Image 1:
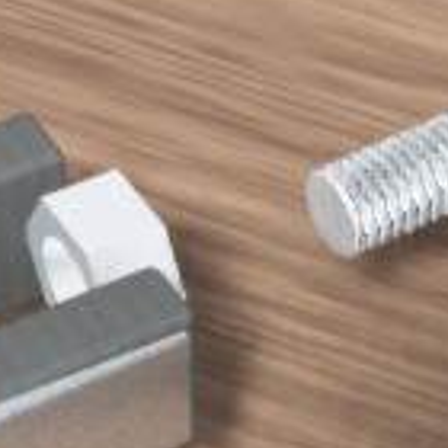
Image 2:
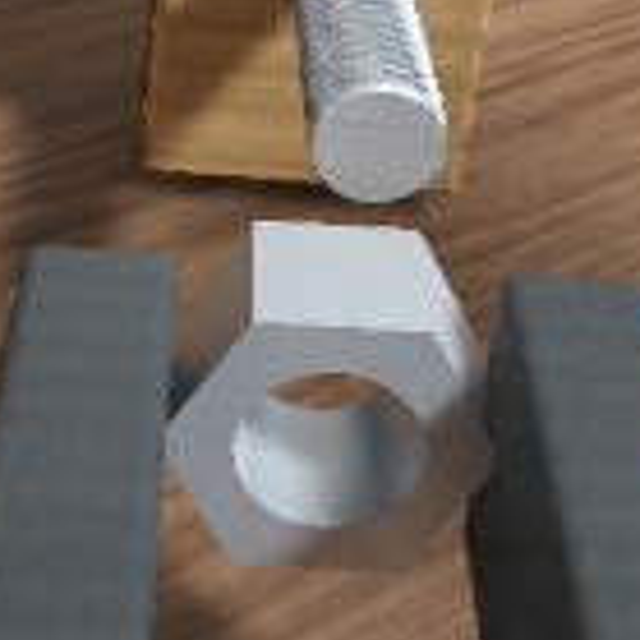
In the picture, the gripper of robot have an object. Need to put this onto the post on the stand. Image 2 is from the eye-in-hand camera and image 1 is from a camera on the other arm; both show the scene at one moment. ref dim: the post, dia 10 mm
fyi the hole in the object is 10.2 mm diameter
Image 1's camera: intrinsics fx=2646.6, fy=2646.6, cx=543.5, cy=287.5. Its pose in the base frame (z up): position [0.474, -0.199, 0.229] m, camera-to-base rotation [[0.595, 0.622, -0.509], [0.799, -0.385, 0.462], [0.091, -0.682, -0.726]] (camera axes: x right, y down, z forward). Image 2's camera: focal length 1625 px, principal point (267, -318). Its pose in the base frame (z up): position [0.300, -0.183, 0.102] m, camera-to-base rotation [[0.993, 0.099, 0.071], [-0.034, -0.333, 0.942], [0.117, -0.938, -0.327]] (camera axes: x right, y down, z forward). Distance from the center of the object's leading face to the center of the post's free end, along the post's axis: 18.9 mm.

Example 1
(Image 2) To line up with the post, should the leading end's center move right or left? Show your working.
Leading end at (323, 338), post at (378, 147)
Gap along the axis ≈ 18.9 mm
Pushed straight on, it lands at (305, 142)
Its miss has a component of 72.1 px left
Scale that way ≈ 14.53 px/mm
Offset = 72.1 / 14.53 = 5.0 mm
Answer: Right
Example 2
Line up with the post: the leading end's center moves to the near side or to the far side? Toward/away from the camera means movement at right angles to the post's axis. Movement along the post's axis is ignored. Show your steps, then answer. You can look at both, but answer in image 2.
Image 2: leading end at (323, 338), post at (378, 147)
Image 1: leading end at (144, 254), post at (330, 214)
Let g be the gap along the axis, d the offset away from image 2's camera, and s the offset to the right in image 2
s ≈ -5.0 mm
In image 2 it looks 10.0 mm out along the axis: 0.59 g + 0.81 d + 0.03 s = 10.0
In image 1 it looks 18.6 mm out along the axis: 0.91 g + 0.25 d - 0.32 s = 18.6
Solving: g = 19.1 mm, d = -1.3 mm
Answer: Far side
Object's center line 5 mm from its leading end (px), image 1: (99, 272)
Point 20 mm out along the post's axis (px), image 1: (161, 290)
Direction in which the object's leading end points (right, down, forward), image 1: [0.82, -0.36, 0.45]
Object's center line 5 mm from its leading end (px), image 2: (327, 402)
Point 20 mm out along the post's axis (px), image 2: (413, 357)
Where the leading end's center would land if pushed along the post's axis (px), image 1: (303, 185)
